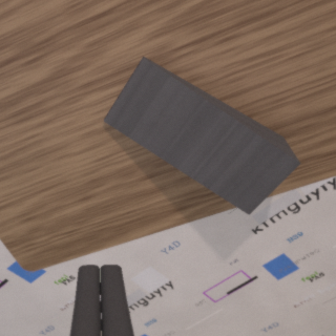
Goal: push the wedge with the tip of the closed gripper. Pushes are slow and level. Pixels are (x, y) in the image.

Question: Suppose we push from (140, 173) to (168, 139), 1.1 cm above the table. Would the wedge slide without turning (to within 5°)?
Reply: No.
